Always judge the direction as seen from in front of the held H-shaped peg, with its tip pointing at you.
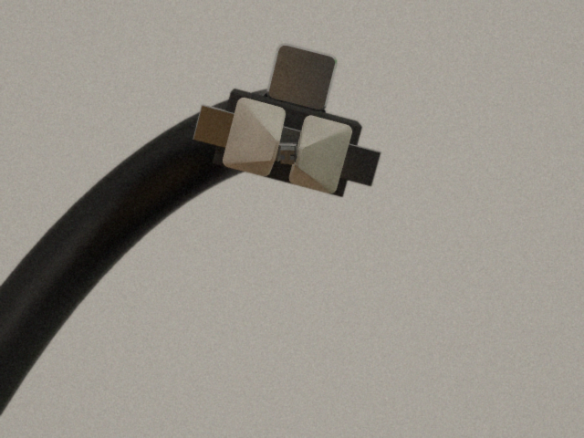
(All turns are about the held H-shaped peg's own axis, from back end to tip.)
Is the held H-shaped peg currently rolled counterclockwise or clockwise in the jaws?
Counterclockwise
